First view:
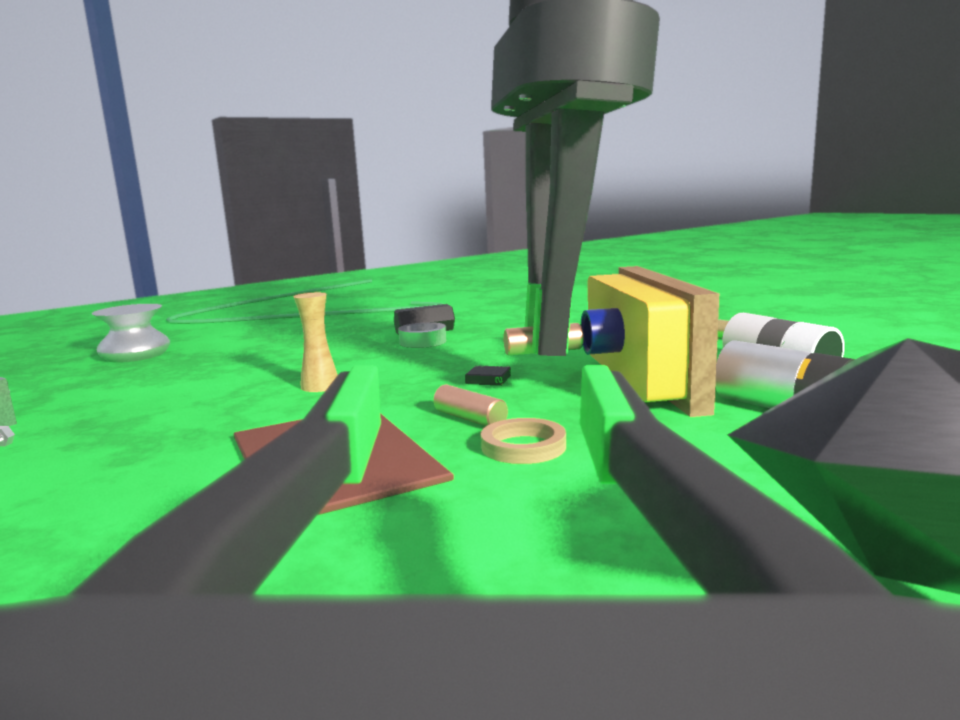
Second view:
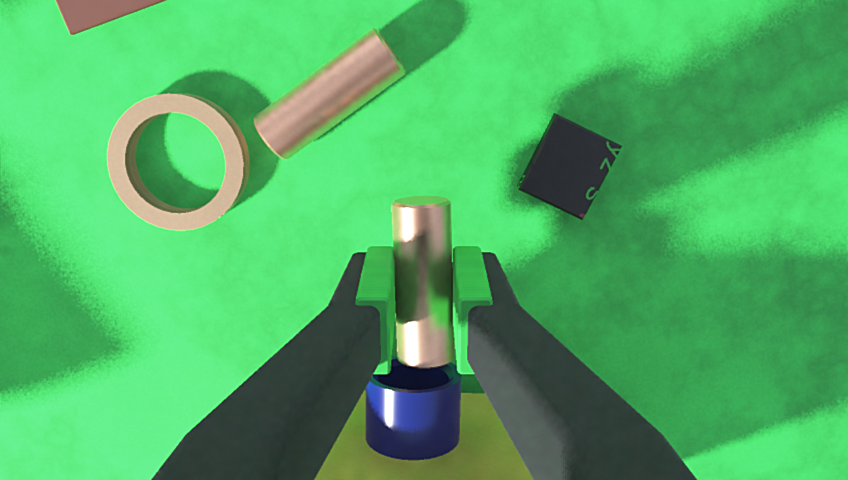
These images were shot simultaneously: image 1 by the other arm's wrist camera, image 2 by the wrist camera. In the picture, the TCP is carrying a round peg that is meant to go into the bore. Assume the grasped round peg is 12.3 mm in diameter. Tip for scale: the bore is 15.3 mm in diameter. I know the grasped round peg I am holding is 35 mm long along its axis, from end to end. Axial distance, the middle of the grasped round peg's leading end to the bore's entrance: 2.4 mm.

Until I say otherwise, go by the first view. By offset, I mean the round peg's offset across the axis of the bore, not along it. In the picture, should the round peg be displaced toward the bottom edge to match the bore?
No
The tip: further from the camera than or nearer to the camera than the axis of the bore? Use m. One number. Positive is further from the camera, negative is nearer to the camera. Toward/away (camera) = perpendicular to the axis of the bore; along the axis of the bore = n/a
0.003
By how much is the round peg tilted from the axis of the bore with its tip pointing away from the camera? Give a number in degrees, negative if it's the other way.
2.6
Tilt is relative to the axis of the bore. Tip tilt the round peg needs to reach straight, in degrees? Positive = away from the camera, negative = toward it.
-2.6°
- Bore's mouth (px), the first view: (586, 332)
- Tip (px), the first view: (579, 336)
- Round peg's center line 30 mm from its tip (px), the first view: (516, 341)
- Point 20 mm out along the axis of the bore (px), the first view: (543, 335)
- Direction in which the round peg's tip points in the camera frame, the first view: [0.98, -0.09, 0.16]
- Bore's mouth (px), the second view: (413, 372)
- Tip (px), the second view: (426, 358)
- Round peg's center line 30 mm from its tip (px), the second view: (421, 222)
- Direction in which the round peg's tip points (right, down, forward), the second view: [0.03, 0.97, 0.22]
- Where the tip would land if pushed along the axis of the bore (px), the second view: (425, 369)
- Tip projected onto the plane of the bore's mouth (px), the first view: (584, 335)
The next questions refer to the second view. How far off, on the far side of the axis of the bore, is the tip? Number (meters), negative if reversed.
0.002
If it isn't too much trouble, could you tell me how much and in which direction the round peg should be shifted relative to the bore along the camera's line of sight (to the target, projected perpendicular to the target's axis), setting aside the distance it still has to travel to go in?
2 mm toward the camera
